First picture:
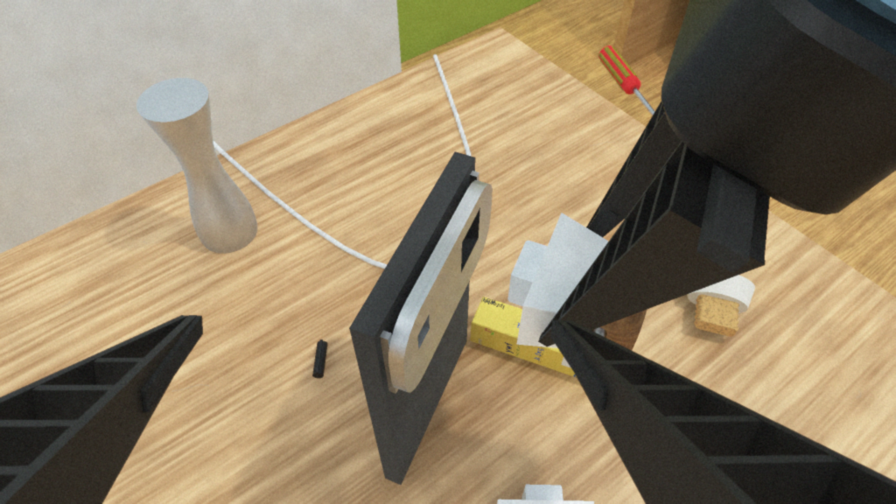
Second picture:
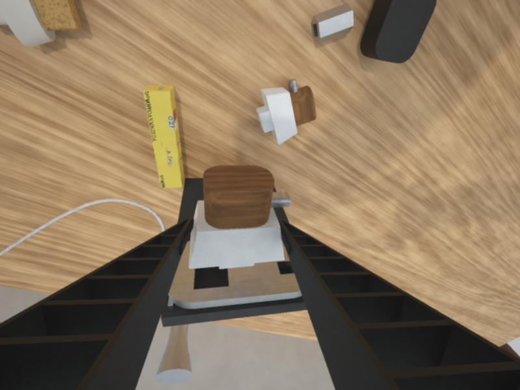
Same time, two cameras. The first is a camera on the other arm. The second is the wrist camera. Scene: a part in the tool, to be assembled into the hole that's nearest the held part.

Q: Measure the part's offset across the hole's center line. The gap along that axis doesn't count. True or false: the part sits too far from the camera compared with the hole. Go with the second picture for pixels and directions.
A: False
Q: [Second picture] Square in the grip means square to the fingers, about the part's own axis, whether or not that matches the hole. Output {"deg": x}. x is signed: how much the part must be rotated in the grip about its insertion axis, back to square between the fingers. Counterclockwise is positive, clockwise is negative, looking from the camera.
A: {"deg": -6.3}
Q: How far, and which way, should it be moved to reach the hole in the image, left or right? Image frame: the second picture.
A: 14.7 mm left
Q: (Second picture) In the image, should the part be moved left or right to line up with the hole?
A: Left
